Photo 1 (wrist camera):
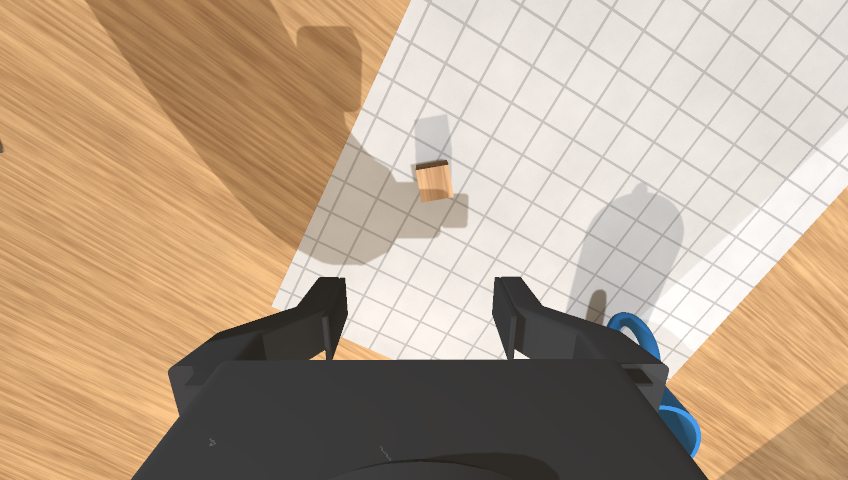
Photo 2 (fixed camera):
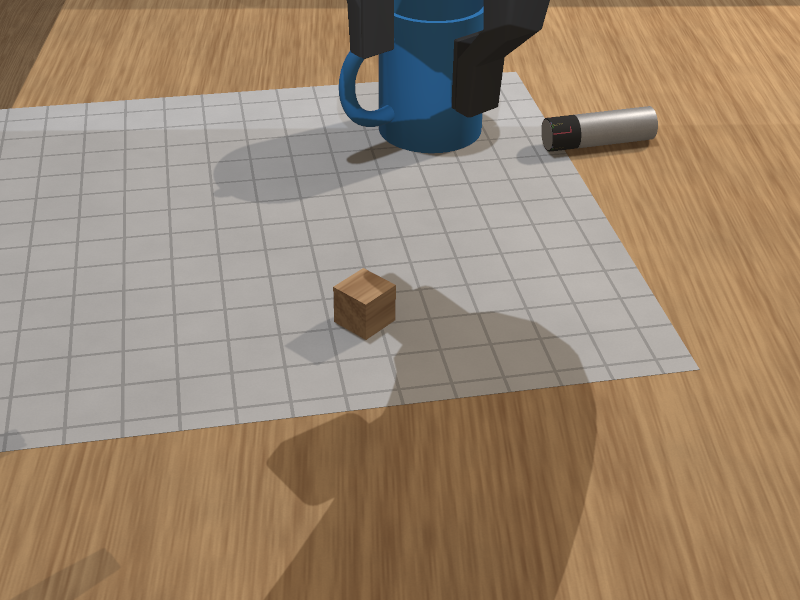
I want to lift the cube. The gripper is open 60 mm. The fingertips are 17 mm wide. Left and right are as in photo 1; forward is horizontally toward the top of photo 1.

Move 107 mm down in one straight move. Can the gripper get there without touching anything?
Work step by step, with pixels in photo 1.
Path of the gripper's tip: (420, 295) to (420, 220)
Height above the table: 129 mm to 22 mm
Nothing is in the way.
Answer: Yes.
